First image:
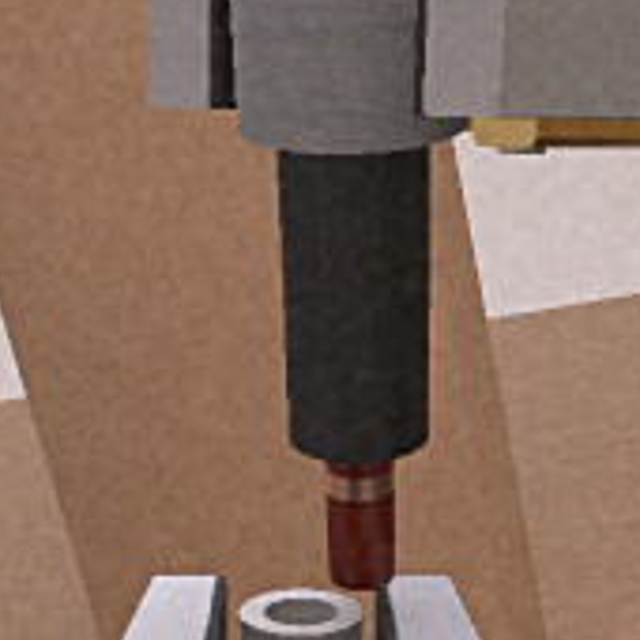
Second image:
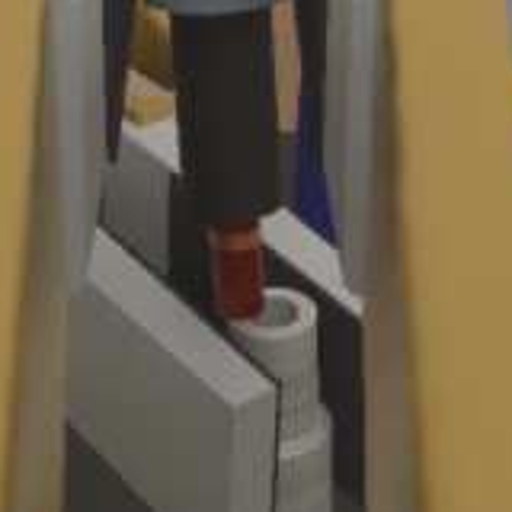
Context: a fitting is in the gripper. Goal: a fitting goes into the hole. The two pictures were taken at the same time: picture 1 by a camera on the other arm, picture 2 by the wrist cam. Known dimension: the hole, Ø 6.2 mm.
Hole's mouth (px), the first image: (301,611)
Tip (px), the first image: (361,576)
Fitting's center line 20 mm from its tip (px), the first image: (357,335)
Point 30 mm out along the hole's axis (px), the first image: (301,227)
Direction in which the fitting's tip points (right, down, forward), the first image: [0.04, 0.85, 0.53]
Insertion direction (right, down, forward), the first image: [0.00, 0.91, 0.42]
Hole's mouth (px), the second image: (272,312)
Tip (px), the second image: (240,309)
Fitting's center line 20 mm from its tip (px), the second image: (228,131)
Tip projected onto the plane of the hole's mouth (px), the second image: (241,331)
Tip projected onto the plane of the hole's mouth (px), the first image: (361,608)
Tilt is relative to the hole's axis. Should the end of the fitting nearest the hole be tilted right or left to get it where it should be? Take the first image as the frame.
left
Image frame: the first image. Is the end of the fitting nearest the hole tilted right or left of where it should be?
right
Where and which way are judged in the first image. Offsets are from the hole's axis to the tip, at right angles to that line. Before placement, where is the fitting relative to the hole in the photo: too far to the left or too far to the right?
It's too far to the right.
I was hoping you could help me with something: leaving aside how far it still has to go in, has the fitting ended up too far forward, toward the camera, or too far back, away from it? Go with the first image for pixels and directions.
back
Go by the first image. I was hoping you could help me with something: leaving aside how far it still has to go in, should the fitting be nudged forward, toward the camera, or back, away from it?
forward
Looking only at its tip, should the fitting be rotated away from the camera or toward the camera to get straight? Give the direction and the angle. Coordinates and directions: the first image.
Toward the camera, 7°
